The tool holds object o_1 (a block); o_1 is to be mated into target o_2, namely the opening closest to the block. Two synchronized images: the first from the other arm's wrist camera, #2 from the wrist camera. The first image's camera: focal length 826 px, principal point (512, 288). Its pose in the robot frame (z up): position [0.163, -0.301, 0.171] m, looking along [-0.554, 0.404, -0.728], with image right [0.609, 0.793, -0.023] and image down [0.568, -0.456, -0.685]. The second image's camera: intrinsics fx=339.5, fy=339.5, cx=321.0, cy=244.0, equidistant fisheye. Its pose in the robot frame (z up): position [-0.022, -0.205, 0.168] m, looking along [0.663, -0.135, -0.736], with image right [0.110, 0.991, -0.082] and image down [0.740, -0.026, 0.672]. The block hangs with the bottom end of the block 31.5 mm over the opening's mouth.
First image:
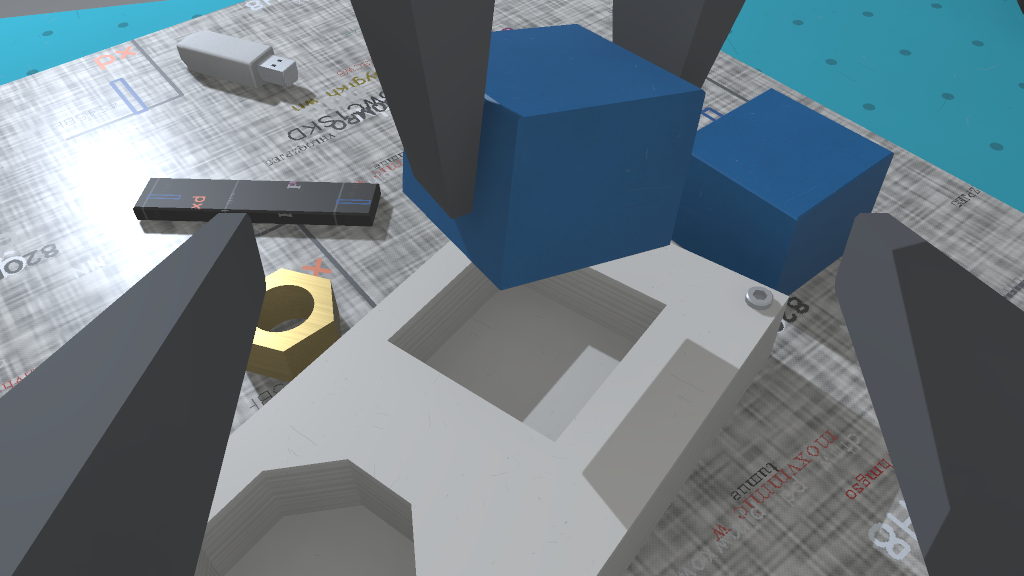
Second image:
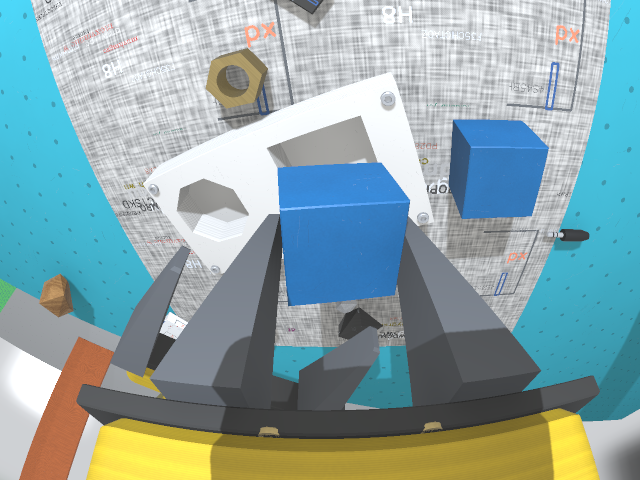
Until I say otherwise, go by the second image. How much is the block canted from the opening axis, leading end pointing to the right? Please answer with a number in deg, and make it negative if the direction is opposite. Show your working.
Leading end at (329, 209)
30 mm back along its center line: (343, 252)
If it were straight, that would be at (324, 260)
The difference has a component of 17.5 px to the right
At about 2.87 px/mm, that's 17.5 / 2.87 = 6.1 mm
Its back end leans asin(6.1 / 30) = 12° that way, so its leading end points to the left
Answer: -12
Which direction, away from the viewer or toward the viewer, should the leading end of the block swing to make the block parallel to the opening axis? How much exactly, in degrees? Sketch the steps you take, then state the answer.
Leading end at (329, 209)
30 mm back along its center line: (343, 252)
If it were straight, that would be at (324, 260)
The difference has a component of 8.7 px toward the viewer
At about 2.06 px/mm, that's 8.7 / 2.06 = 4.2 mm
Its back end leans asin(4.2 / 30) = 8° that way, so its leading end points away from the viewer
Answer: Toward, 8°
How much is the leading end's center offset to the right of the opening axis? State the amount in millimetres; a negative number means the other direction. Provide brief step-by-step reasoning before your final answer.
Leading end at (329, 209), opening at (330, 173)
Gap along the axis ≈ 31.5 mm
Pushed straight in, it lands at (333, 171)
Its miss has a component of 3.3 px to the right
Scale that way ≈ 2.03 px/mm
Offset = 3.3 / 2.03 = 1.6 mm
Answer: 1.6
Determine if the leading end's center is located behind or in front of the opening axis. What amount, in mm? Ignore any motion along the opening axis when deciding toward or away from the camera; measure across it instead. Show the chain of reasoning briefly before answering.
The second image: leading end at (329, 209), opening at (330, 173)
The first image: leading end at (532, 219), opening at (529, 322)
Let g be the gap along the axis, d the offset away from the second image's camera, and s the offset to the right in the second image
s ≈ 1.6 mm
In the second image it looks 15.2 mm out along the axis: 0.51 g + 0.86 d - 0.01 s = 15.2
In the first image it looks 21.7 mm out along the axis: 0.65 g - 0.67 d + 0.34 s = 21.7
Solving: g = 31.5 mm, d = -1.0 mm
Answer: In front, 1.0 mm
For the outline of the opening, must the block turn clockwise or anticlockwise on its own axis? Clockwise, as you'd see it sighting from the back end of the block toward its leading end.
Anticlockwise
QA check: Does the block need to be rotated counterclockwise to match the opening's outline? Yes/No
Yes
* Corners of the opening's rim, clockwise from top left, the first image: (387, 340), (508, 227), (667, 304), (554, 442)
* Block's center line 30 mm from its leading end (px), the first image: (549, 82)
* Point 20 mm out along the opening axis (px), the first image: (528, 263)
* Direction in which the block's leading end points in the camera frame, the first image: [-0.10, 0.82, 0.56]
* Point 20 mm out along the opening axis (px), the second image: (327, 195)
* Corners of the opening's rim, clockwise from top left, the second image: (266, 147), (360, 115), (390, 198), (305, 220)
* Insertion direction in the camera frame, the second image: [0.08, -0.67, 0.74]
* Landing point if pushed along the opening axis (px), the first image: (533, 317)
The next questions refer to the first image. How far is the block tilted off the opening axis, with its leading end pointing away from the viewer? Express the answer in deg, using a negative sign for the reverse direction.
-13
